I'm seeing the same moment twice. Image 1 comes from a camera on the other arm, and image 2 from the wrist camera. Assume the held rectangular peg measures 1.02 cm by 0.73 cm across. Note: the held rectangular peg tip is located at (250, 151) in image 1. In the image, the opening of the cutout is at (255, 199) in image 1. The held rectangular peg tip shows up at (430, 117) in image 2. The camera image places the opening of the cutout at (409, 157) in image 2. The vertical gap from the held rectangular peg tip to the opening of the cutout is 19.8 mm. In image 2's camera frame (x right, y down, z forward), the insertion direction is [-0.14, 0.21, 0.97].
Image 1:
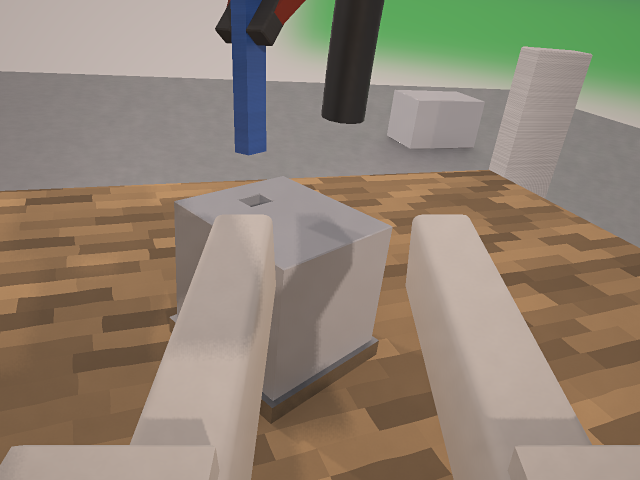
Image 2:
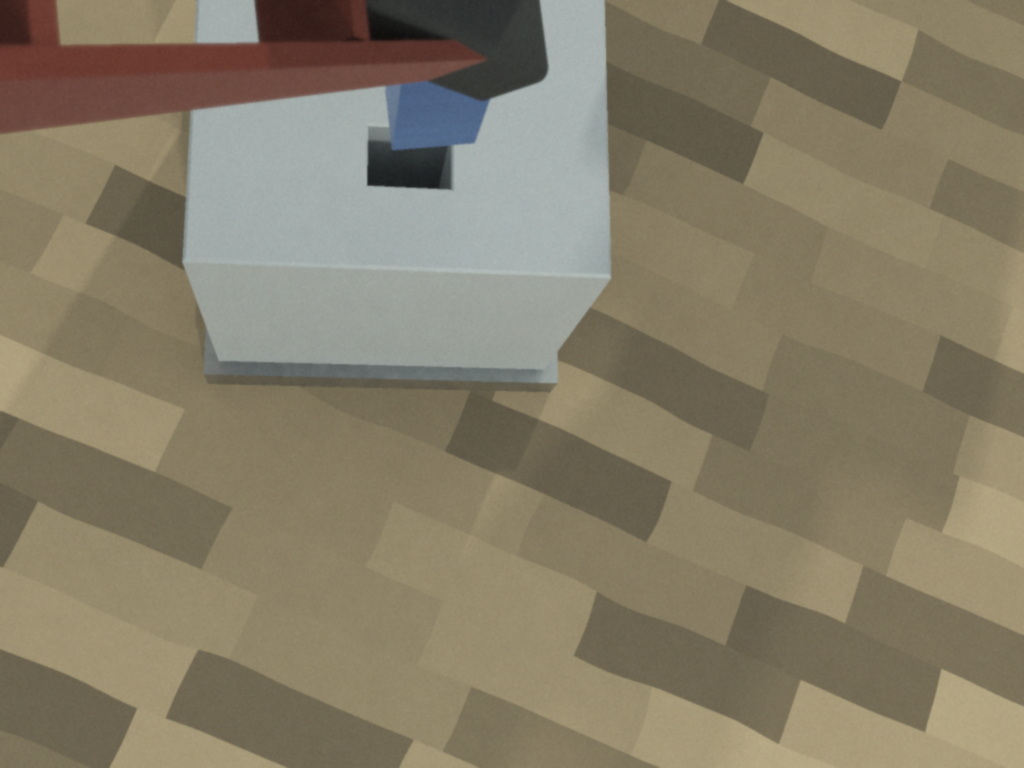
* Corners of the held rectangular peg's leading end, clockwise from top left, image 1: (235, 152), (252, 148), (266, 151), (248, 155)
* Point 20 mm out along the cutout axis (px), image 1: (258, 153)
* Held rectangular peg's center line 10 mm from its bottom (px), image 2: (436, 89)
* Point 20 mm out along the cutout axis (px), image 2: (419, 93)
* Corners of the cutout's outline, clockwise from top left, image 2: (368, 125), (451, 129), (451, 188), (366, 185)
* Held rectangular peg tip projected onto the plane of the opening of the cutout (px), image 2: (418, 178)
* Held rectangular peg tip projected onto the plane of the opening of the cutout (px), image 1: (248, 198)
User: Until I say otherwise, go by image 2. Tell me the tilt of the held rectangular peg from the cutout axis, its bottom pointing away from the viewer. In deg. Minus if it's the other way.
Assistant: 5.9
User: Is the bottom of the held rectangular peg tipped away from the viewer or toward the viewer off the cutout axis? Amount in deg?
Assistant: 5.9° away
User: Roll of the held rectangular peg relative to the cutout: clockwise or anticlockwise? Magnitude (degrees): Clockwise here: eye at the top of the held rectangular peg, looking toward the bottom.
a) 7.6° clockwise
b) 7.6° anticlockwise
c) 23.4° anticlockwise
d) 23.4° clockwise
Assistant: b
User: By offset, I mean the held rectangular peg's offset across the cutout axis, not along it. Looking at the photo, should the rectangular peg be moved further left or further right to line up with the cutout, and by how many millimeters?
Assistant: Further left, 1.7 mm
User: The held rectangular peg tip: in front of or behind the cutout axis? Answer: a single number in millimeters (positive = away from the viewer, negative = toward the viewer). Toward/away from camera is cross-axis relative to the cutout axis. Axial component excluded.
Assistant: -2.8
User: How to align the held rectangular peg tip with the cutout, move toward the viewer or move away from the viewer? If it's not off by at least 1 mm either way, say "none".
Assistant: Away
